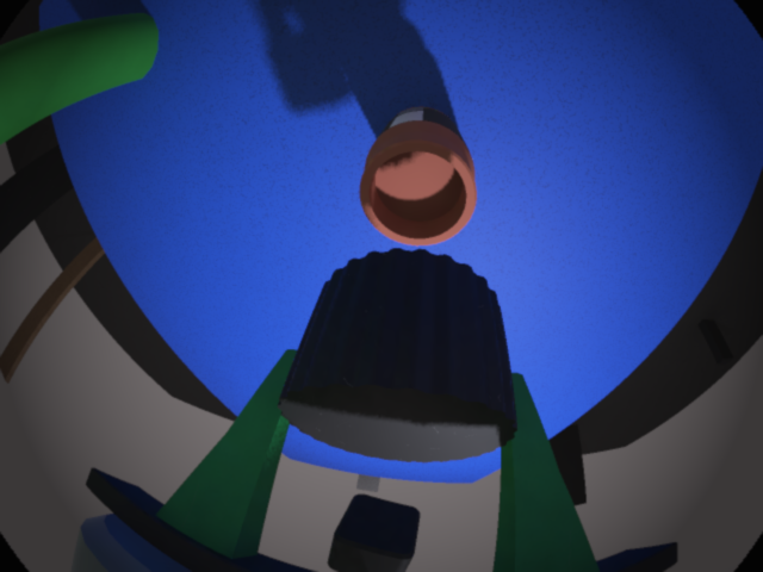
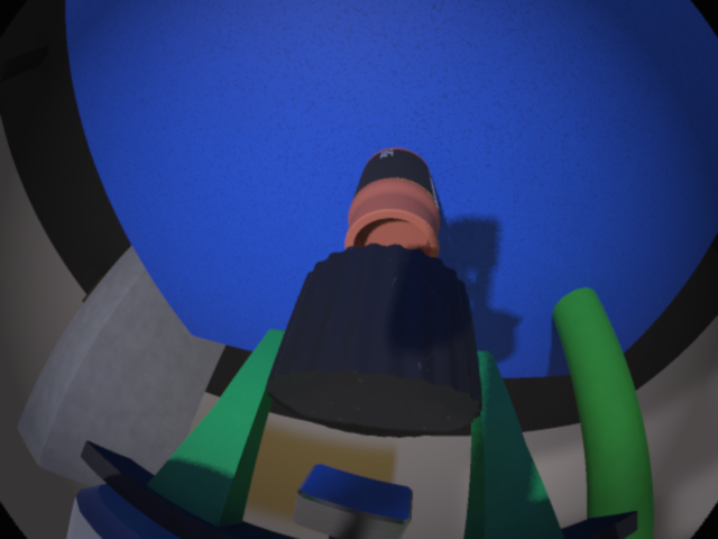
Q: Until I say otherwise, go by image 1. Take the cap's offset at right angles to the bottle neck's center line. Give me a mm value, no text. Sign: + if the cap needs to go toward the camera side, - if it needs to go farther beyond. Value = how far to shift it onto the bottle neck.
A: 14.6
